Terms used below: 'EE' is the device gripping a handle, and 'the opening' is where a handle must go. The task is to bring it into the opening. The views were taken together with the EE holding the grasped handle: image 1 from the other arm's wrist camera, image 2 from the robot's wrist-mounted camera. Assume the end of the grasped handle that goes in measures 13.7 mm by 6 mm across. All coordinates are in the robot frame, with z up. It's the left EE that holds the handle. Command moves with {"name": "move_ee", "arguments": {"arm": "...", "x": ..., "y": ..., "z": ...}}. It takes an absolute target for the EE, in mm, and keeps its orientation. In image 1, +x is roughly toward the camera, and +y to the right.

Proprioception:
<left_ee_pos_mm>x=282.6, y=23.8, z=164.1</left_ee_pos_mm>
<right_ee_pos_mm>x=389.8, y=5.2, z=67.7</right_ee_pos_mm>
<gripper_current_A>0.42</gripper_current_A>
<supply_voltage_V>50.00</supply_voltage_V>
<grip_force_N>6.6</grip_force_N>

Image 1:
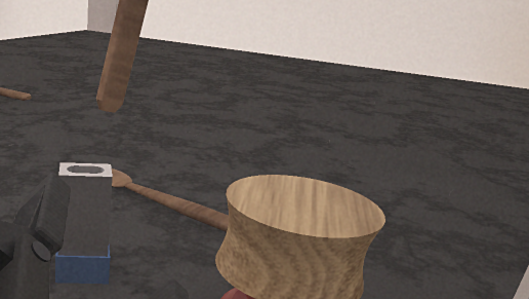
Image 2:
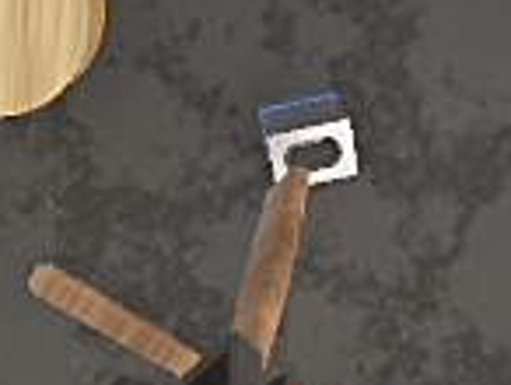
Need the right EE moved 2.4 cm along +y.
{"name": "move_ee", "arguments": {"arm": "right", "x": 389.8, "y": 29.2, "z": 67.7}}
